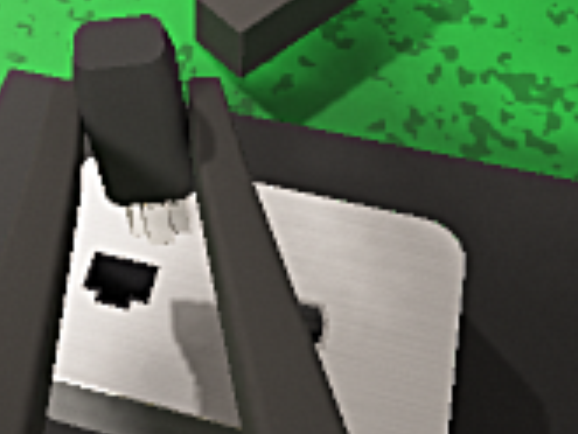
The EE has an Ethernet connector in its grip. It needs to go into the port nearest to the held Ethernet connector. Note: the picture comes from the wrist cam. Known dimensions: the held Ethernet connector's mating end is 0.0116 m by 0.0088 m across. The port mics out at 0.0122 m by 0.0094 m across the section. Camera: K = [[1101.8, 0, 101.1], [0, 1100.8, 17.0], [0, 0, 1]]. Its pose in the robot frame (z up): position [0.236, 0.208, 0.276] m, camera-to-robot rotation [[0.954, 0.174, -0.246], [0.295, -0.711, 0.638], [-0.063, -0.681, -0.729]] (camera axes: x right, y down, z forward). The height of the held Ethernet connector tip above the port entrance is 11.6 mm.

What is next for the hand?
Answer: Tilt the Ethernet connector's tail end 6 deg right and 2 deg to the near side, pivoting on its lower end. Turn it 17 deg clockwise, as seen from its tail end. Move the Ethernet connector 9.0 mm left and 5.1 mm to the near side. Then guide it straight in.
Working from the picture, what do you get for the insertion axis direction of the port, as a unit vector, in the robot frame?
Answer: [0.00, 0.00, -1.00]
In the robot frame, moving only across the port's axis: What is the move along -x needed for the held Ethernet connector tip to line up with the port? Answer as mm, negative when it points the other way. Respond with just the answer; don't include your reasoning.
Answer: 6.8
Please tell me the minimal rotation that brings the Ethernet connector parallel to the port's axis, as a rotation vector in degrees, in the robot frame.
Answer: [0, 7, 0]
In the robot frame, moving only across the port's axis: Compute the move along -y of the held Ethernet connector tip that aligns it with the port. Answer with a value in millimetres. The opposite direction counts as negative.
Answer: 7.8
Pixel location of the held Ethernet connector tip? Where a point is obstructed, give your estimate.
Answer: [161, 221]
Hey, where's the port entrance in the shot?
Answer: [120, 277]
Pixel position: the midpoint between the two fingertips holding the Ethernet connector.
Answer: [136, 100]
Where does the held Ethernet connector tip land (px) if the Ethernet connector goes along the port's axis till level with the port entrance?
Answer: [163, 252]
